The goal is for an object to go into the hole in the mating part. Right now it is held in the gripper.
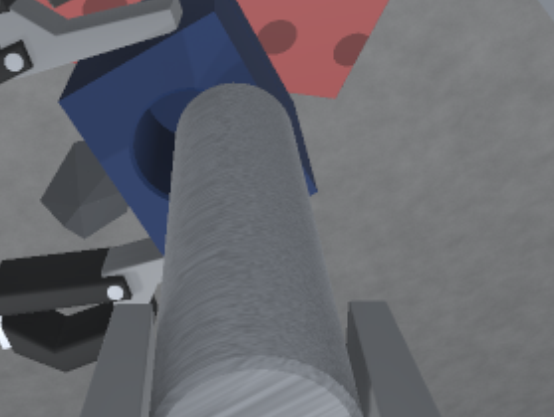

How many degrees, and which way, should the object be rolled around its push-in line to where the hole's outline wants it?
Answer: 2° clockwise.
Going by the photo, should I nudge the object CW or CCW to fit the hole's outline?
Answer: Nudge it 2° CW.
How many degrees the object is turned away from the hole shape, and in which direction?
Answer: 2° counterclockwise
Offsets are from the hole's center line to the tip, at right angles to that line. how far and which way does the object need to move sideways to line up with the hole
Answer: 11 mm left
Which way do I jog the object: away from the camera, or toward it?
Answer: away
